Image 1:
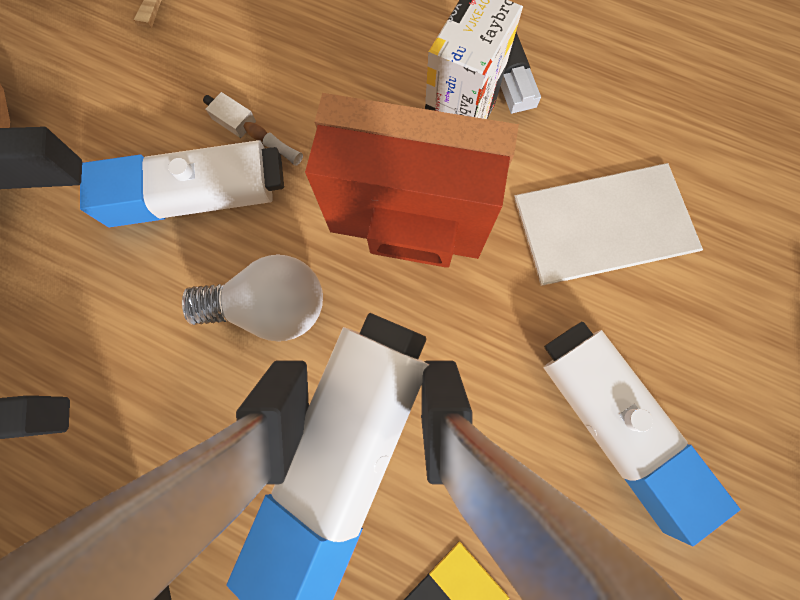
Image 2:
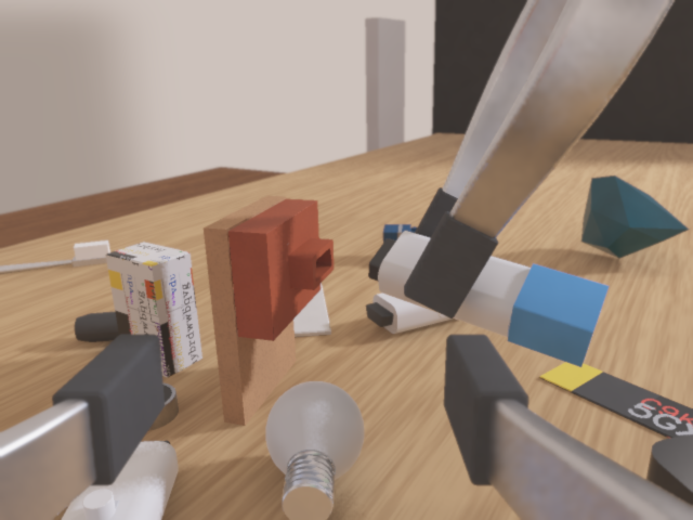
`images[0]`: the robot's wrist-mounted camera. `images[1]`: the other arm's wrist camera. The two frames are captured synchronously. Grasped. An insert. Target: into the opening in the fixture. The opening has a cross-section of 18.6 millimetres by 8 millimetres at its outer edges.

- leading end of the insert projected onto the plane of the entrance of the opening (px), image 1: (410,248)
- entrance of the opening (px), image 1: (409,253)
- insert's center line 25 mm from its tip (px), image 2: (443,277)
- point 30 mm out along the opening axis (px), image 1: (387,360)
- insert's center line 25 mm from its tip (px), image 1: (356,414)
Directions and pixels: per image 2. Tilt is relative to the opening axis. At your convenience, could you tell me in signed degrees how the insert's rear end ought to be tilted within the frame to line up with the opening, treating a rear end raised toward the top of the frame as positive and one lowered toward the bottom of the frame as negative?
+12.9°
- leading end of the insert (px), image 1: (395,323)
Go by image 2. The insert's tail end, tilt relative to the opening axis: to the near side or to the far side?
near side
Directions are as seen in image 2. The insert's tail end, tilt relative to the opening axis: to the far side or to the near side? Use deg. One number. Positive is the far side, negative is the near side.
-8.7
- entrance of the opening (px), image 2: (323,263)
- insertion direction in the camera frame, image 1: [0.19, -0.95, 0.23]
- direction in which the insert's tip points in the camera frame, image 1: [0.39, -0.92, 0.06]
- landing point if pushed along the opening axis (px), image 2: (323,252)
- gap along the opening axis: 20.8 mm
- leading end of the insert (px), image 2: (378,256)
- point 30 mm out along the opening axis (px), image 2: (403,270)
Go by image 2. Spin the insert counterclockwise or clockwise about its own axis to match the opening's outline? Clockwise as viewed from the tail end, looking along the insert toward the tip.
clockwise
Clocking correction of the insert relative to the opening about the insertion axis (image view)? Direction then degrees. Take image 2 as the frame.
CW 26.3 deg
